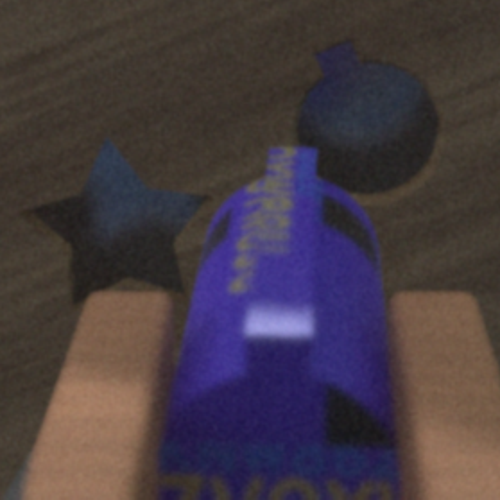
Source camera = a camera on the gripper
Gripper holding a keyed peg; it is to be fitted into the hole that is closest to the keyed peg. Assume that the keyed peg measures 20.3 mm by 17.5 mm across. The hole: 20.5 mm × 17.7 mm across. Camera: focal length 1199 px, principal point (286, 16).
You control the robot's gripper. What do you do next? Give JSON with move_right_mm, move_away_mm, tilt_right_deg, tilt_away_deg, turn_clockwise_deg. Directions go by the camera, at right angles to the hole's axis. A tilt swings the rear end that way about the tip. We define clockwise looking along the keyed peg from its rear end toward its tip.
{"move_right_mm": 9.9, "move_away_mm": -2.3, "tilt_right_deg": 2, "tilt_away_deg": -1, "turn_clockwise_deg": -24}

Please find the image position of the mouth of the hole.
(368, 134)

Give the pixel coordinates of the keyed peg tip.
(291, 256)

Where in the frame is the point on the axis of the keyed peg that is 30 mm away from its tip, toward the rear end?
(280, 426)

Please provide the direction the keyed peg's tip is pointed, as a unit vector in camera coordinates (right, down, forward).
[0.03, -0.24, 0.97]

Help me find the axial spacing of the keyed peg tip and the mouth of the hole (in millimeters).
28.1 mm

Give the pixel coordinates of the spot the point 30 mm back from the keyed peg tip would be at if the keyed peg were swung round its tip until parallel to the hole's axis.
(293, 421)

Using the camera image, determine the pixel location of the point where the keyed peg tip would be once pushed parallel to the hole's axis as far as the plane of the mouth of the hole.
(290, 160)

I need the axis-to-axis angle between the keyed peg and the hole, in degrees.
2°
